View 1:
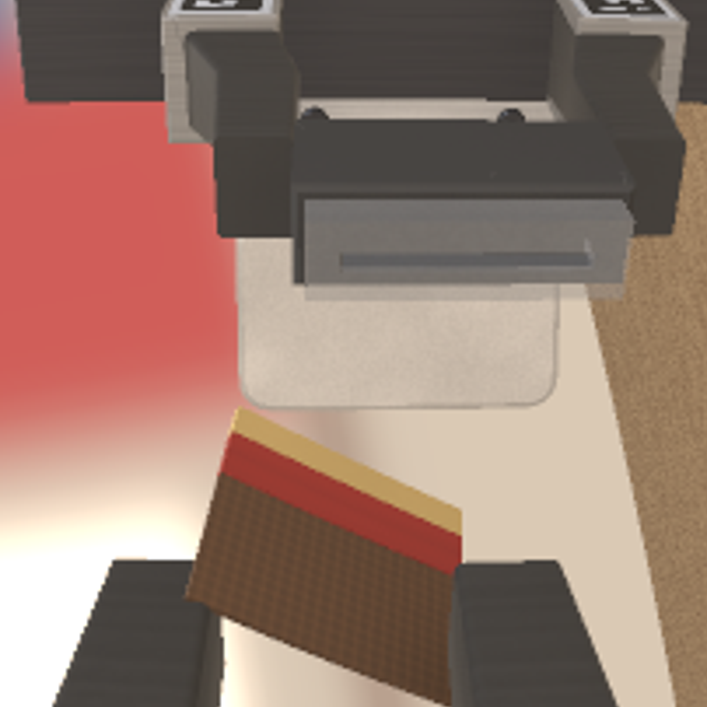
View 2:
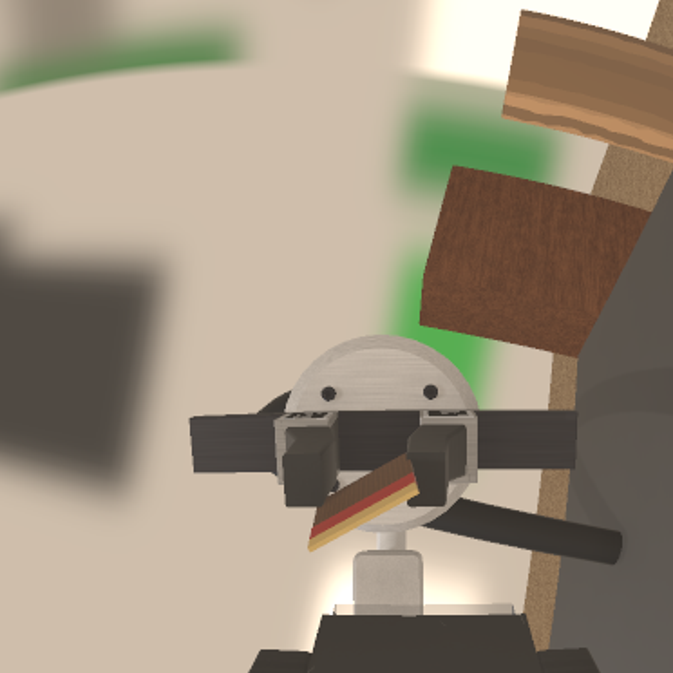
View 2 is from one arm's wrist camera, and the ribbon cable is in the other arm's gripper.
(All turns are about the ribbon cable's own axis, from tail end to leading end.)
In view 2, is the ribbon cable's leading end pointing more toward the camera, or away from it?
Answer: toward
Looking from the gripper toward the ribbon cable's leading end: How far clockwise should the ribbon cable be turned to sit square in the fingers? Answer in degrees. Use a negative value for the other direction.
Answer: -28.2
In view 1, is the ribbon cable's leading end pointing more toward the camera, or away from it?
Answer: away
